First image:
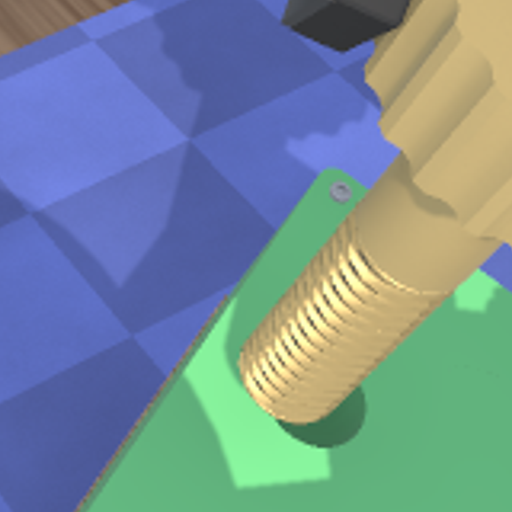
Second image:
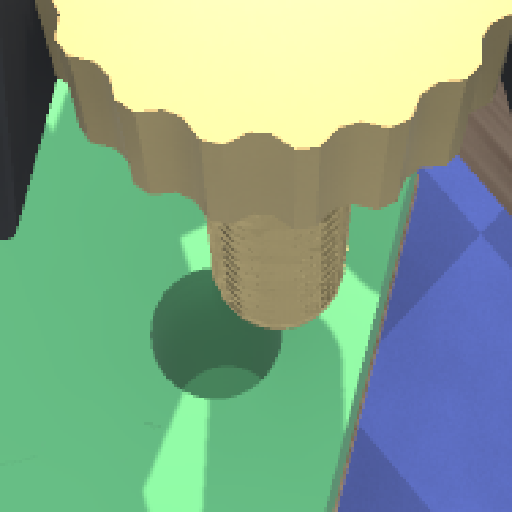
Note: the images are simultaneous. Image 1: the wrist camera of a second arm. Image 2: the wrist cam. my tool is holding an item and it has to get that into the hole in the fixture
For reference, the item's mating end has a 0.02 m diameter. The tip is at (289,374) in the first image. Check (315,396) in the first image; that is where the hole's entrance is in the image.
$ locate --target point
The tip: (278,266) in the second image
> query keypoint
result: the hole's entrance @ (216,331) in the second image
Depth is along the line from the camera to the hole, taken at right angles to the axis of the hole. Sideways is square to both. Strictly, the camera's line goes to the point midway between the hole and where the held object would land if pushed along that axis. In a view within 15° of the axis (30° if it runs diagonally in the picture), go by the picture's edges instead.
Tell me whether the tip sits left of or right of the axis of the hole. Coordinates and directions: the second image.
Right
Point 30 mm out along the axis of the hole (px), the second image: (208,266)
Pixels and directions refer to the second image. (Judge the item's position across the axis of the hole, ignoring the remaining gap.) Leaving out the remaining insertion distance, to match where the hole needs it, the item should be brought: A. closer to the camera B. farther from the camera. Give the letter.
A
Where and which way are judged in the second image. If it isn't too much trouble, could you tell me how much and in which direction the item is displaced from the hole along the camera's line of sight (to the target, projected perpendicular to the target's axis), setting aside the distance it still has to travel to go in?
5.3 mm away from the camera
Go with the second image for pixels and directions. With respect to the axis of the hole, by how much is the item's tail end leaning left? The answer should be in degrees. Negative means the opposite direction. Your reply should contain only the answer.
0
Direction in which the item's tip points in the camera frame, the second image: [0.03, 0.56, 0.83]
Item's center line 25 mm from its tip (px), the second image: (277,204)
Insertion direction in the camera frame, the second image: [0.03, 0.56, 0.83]
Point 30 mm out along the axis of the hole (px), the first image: (388,322)
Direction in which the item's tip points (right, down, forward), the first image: [-0.32, 0.39, 0.87]
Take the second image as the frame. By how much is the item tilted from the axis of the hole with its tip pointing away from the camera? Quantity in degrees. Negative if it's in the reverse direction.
0
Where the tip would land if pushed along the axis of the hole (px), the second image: (278,294)
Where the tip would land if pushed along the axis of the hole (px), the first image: (262,405)
